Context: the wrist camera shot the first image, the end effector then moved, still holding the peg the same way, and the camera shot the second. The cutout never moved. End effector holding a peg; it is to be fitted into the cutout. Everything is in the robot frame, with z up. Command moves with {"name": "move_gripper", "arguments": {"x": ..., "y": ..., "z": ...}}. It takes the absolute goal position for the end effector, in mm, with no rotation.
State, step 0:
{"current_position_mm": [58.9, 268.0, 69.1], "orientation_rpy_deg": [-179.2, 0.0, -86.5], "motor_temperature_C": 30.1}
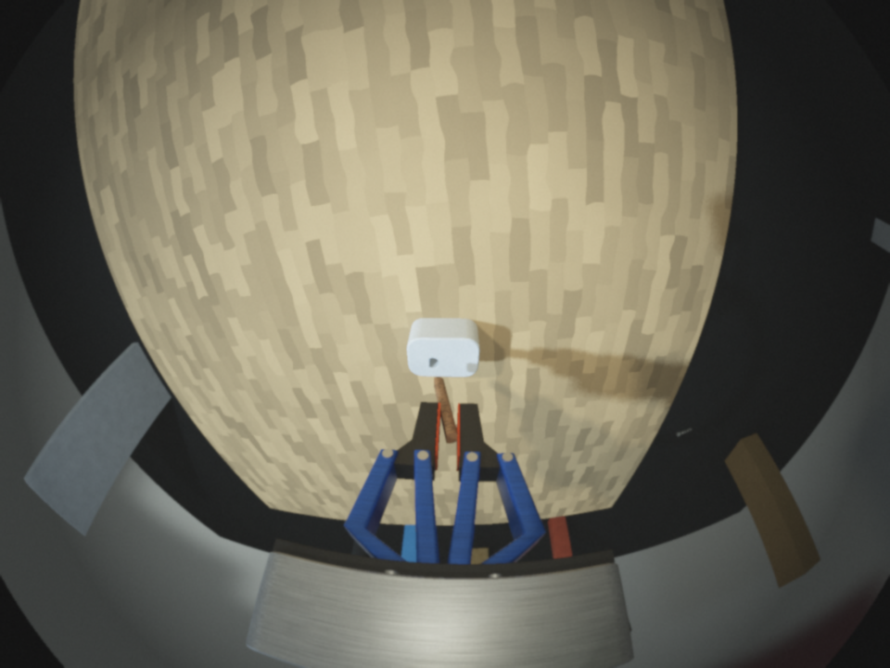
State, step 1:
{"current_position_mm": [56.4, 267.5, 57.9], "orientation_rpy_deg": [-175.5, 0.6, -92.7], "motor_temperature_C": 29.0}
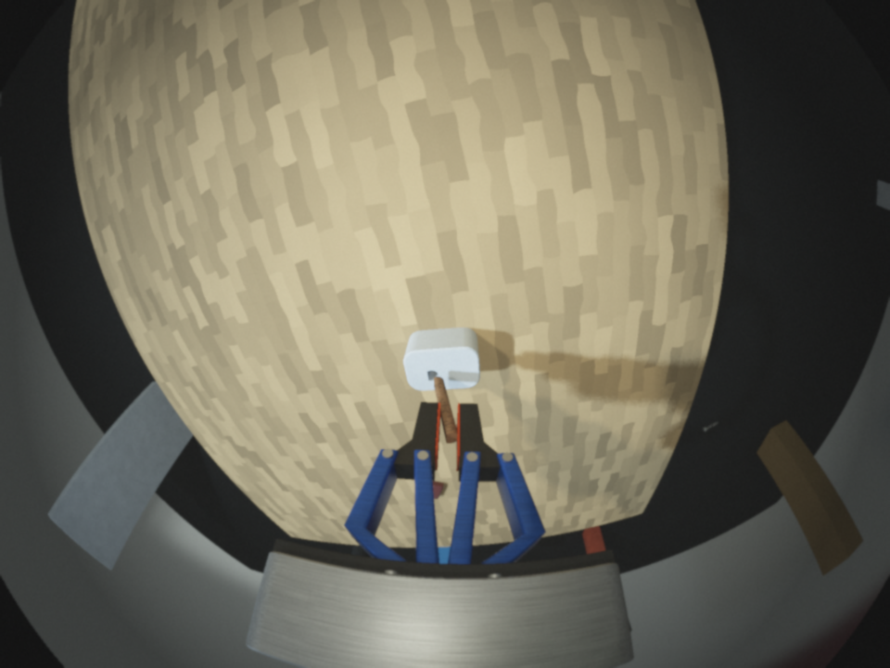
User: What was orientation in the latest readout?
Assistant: [-175.5, 0.6, -92.7]
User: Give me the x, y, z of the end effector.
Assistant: [56.4, 267.5, 57.9]
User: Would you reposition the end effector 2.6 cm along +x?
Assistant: {"name": "move_gripper", "arguments": {"x": 82.4, "y": 267.5, "z": 57.9}}
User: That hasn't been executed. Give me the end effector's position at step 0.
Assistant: [58.9, 268.0, 69.1]
